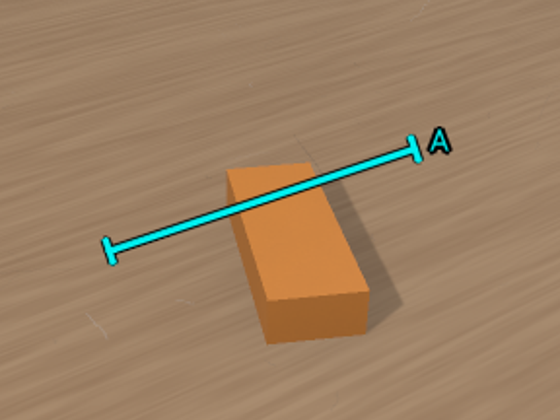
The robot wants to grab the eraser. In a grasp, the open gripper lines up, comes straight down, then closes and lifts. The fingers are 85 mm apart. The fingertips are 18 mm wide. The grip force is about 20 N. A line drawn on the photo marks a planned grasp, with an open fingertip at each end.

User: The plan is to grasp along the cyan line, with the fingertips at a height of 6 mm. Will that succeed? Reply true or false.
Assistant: true
